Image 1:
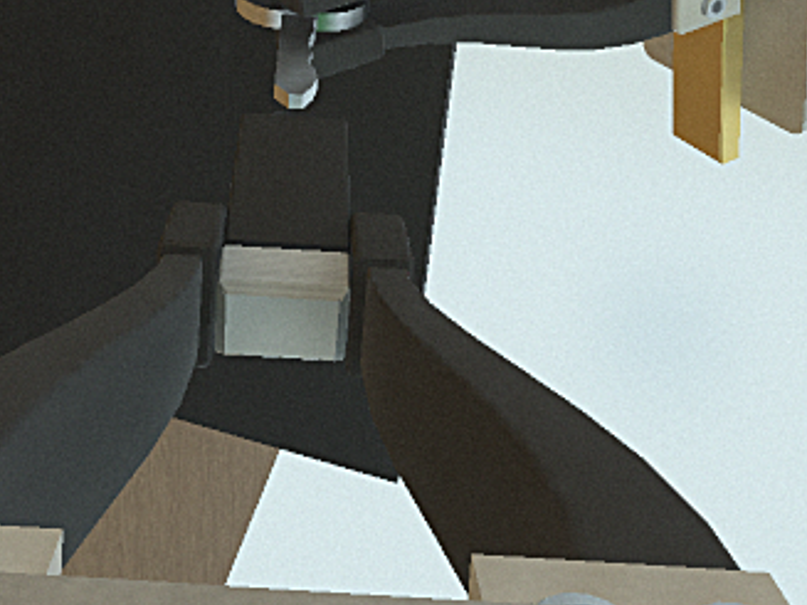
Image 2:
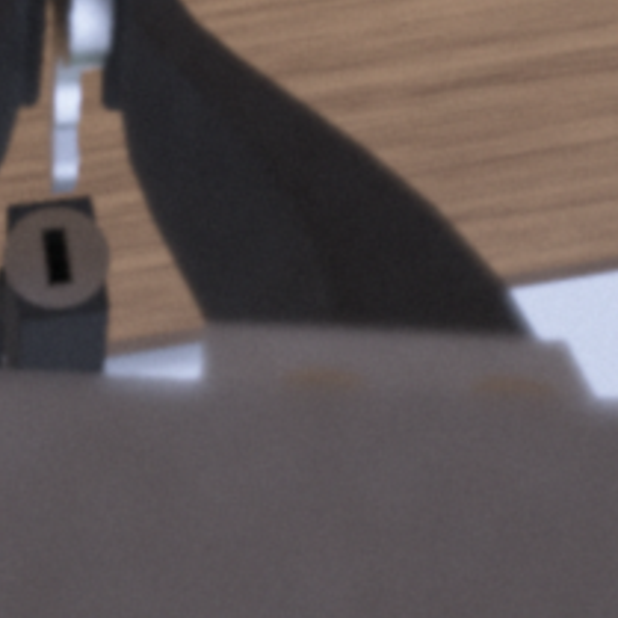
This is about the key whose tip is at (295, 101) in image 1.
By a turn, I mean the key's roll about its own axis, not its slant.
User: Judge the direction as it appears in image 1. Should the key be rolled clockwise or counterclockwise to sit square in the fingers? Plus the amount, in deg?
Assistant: Counterclockwise, 10.2 degrees
